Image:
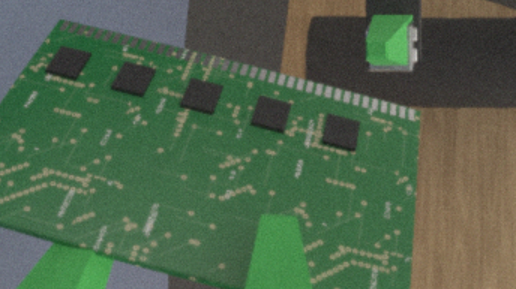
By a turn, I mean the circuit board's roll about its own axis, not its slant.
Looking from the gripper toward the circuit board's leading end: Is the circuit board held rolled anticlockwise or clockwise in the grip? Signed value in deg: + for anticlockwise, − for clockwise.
-17
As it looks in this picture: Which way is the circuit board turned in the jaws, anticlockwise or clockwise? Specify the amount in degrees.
Clockwise, 17°
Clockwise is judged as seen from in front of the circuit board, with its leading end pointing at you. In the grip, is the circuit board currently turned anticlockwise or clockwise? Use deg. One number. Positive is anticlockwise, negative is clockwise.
17
